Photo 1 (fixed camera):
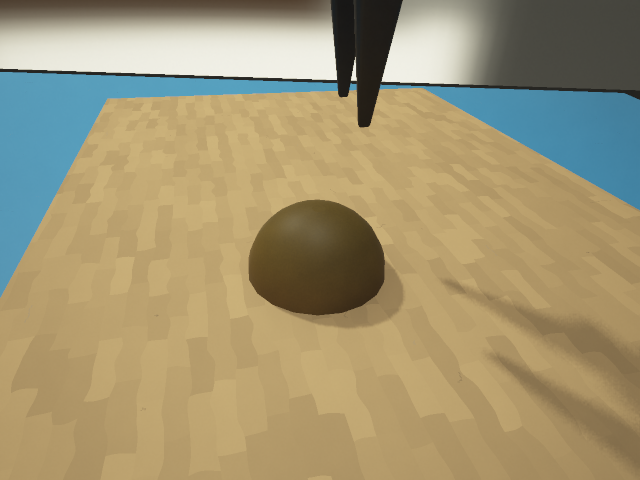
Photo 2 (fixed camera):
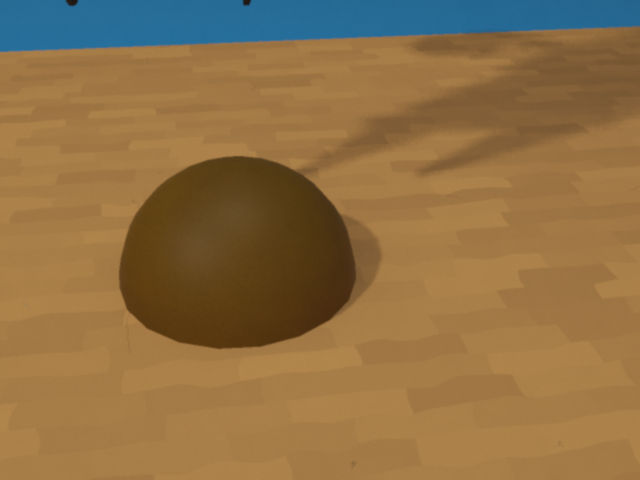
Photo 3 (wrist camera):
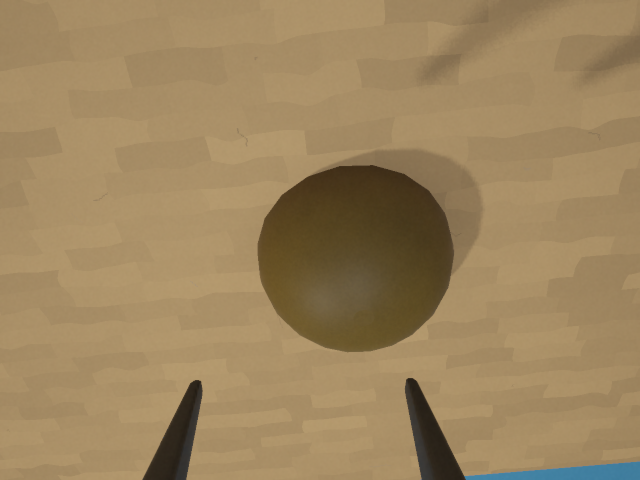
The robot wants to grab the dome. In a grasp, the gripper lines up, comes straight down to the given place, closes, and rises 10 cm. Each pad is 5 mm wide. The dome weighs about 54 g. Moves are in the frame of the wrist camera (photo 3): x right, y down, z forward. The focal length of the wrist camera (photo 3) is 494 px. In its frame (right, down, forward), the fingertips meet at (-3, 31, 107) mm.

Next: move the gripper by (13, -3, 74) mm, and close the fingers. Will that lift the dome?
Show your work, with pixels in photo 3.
Open fingertips: (287, 318) and (407, 317)
Their height above the table: 12 mm
Way in: a finger hits the dome at (413, 333).
Answer: No
